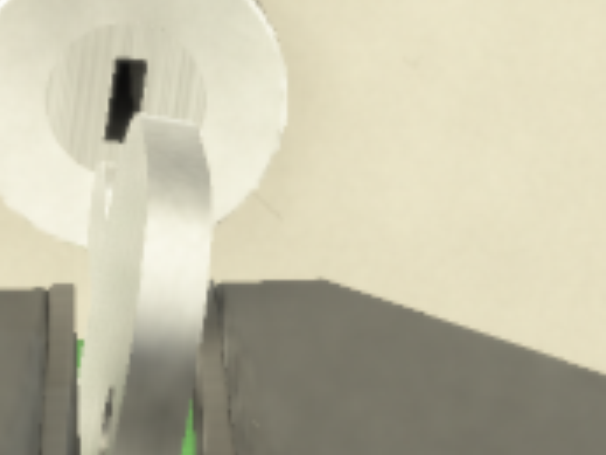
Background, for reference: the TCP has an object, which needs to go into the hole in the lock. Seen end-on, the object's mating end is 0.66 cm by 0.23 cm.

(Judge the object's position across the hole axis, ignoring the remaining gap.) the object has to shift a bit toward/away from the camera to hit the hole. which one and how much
toward, 1 mm
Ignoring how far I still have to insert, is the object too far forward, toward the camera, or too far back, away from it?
It's too far back.
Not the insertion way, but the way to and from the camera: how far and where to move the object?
1 mm closer to the camera
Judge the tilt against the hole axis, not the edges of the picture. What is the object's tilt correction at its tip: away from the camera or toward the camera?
The tip needs 2° toward the camera.
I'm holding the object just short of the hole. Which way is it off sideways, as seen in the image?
Left.
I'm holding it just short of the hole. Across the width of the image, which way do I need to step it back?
To the right.
